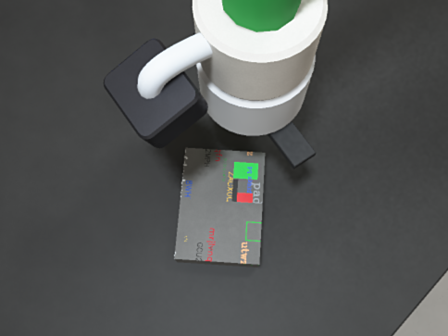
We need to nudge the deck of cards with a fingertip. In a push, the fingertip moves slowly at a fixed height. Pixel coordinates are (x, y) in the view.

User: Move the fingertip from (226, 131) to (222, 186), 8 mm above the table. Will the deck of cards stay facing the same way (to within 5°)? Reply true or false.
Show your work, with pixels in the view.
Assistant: In the view, it goes mostly down.
The center of mass is at (221, 207).
The push's line passes through the center of mass.
Pushing down, through the center of mass, slides it with almost no turn.
Answer: true
